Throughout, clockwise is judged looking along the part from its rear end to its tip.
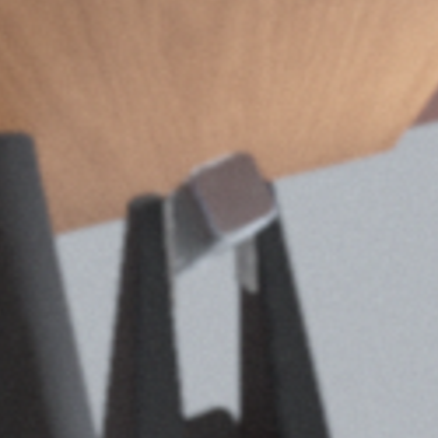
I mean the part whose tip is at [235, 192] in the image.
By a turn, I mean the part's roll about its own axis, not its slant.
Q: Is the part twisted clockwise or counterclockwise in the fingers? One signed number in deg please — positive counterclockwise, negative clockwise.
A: -11.7
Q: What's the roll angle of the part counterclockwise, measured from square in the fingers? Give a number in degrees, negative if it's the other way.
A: -11.7
